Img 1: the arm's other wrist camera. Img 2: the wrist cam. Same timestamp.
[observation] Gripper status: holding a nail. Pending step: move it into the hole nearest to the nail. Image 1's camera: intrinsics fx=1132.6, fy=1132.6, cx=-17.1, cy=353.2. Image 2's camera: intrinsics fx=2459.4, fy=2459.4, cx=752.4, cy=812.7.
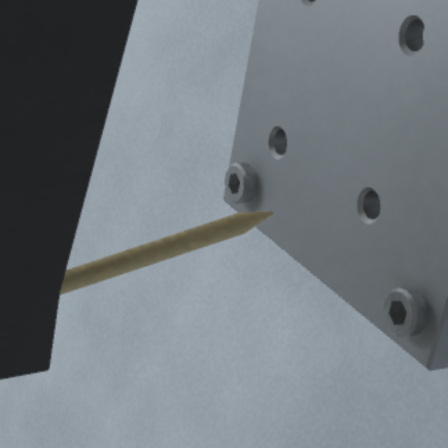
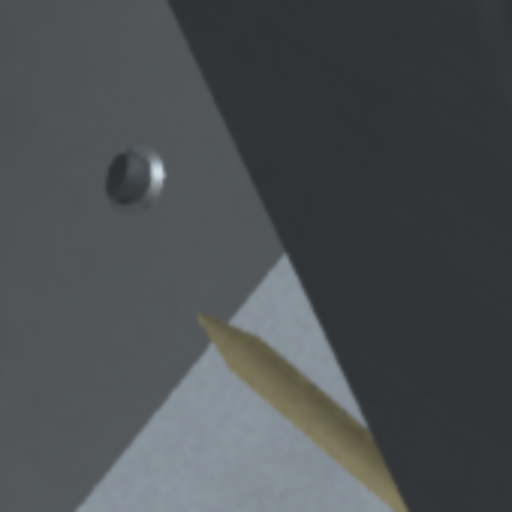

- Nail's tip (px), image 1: (272, 212)
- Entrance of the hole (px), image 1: (368, 205)
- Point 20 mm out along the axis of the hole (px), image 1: (232, 220)
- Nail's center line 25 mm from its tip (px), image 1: (92, 272)
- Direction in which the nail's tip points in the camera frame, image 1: [0.95, -0.32, 0.01]
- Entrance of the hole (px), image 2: (134, 179)
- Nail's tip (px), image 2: (200, 315)
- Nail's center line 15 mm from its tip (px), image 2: (360, 452)
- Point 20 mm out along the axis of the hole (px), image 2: (336, 266)
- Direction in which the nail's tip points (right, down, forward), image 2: [-0.74, -0.63, 0.25]
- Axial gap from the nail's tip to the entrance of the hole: 10.2 mm
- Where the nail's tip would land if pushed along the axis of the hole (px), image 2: (101, 270)
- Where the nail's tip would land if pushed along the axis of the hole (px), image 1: (338, 205)

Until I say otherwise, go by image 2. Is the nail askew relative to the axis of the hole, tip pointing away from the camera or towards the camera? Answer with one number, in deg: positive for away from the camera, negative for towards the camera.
-14

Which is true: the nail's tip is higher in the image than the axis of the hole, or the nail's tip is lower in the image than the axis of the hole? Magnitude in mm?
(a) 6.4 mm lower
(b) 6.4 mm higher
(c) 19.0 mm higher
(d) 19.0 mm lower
a

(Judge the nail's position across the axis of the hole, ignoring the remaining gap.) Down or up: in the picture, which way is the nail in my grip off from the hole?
down
